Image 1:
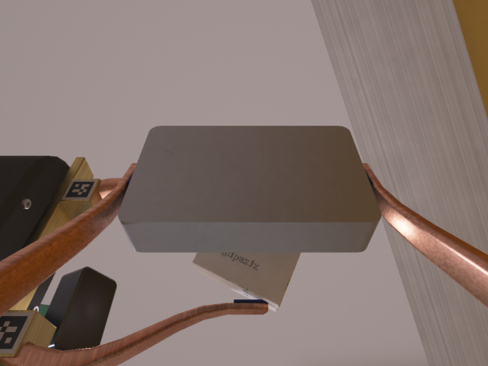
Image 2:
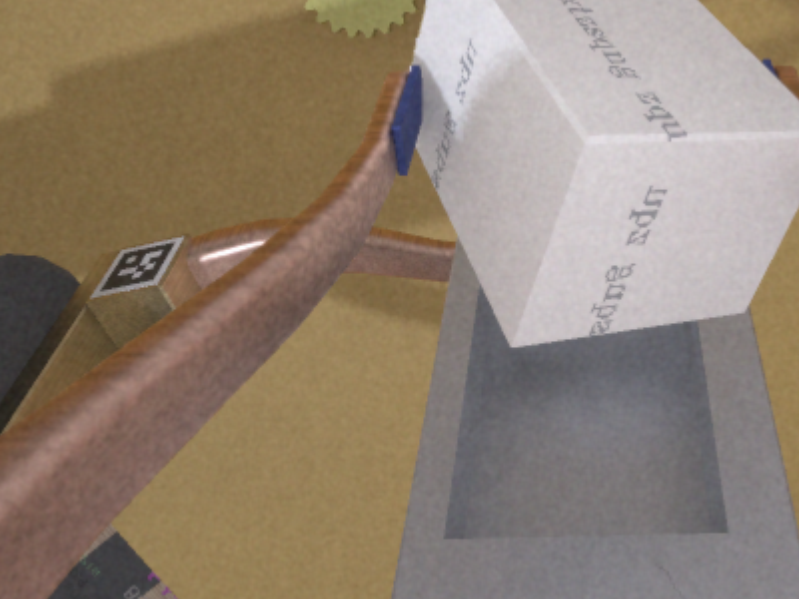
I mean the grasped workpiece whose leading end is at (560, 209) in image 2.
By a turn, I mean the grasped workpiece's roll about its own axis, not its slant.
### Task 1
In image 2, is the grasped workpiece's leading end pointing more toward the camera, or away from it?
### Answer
away

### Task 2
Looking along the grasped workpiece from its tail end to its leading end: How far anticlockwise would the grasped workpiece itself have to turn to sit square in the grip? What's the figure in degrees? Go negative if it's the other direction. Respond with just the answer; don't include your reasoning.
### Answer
-26

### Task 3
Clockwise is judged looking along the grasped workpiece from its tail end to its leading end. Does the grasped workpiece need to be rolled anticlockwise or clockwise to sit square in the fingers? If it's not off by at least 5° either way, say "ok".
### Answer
clockwise

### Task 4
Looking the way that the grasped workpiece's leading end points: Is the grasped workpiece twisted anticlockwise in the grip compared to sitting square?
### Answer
yes

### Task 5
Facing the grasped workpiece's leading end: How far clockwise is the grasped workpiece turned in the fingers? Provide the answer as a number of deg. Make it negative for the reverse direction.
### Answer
26

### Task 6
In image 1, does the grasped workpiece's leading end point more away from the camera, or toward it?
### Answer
toward
